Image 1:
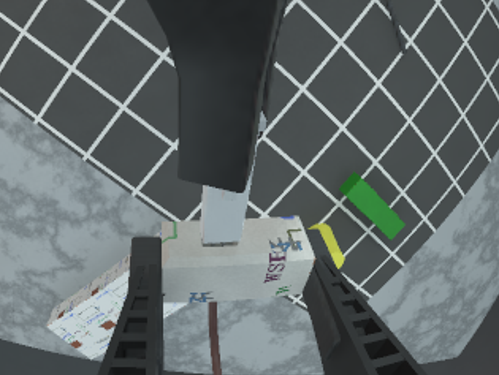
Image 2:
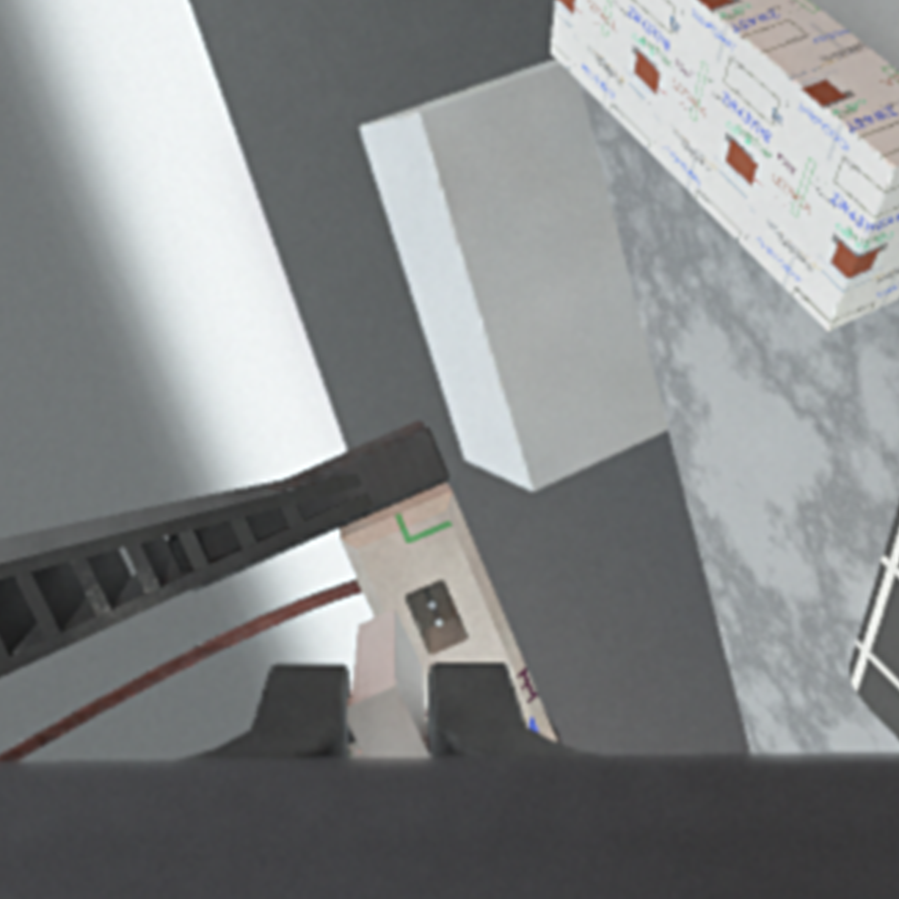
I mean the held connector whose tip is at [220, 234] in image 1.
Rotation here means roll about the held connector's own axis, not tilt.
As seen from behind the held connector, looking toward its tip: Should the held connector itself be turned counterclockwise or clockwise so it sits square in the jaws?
Clockwise
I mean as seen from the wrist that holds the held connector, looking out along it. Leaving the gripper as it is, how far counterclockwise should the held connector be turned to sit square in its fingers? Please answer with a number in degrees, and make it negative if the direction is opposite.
-24
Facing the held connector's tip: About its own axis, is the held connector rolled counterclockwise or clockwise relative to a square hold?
Clockwise
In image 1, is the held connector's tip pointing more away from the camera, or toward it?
Away
